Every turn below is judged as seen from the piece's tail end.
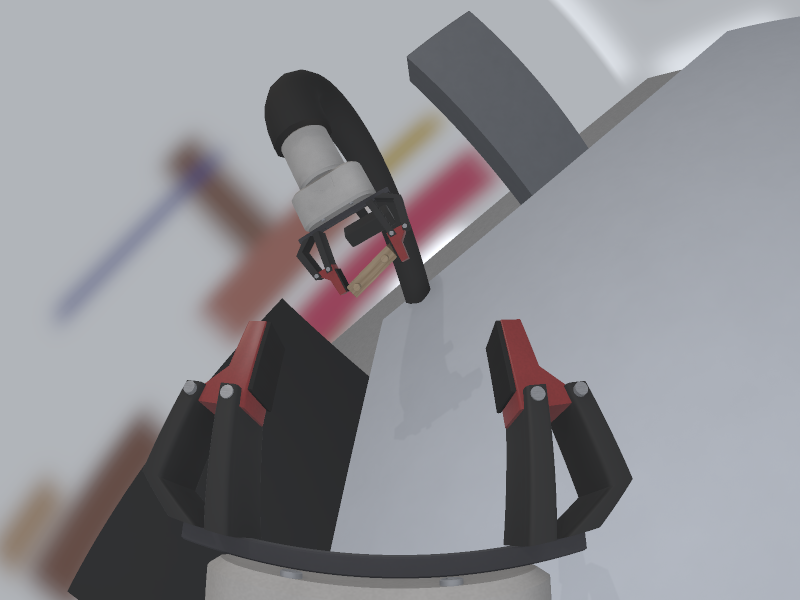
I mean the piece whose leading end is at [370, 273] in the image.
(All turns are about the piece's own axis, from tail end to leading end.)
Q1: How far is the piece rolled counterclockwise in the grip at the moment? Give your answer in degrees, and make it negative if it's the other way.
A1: -17
